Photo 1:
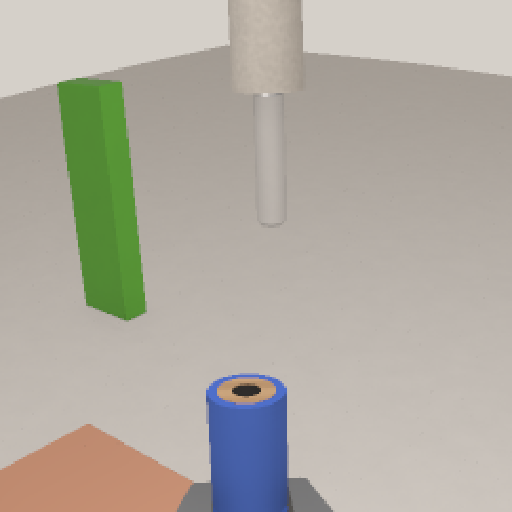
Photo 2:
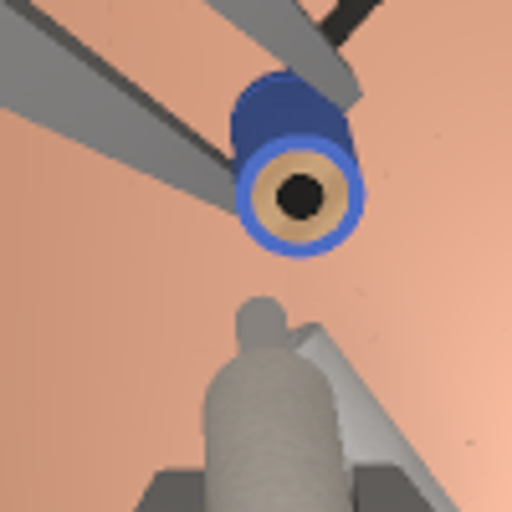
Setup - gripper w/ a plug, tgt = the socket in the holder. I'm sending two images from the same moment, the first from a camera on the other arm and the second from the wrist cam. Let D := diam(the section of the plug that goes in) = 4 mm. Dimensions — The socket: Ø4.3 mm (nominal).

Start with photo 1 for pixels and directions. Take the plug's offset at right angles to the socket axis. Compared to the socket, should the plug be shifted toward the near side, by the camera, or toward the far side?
Toward the far side, 2 mm.
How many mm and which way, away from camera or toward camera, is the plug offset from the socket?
2 mm toward the camera.
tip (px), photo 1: (272, 224)
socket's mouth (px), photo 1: (246, 390)
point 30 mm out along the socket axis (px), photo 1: (239, 187)
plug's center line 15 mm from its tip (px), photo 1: (268, 112)
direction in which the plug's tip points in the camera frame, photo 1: [0.05, 0.92, 0.40]
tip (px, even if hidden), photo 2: (260, 316)
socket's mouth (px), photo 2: (300, 196)
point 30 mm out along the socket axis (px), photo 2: (320, 319)
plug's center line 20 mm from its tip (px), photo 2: (270, 420)
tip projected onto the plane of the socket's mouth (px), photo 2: (251, 214)
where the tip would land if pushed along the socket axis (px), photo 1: (275, 396)
